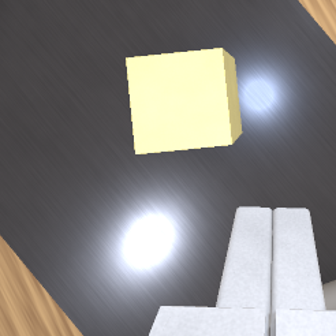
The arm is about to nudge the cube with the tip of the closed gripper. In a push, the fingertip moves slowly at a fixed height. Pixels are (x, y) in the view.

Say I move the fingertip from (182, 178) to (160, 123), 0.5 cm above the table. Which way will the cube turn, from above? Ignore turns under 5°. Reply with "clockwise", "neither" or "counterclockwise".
clockwise
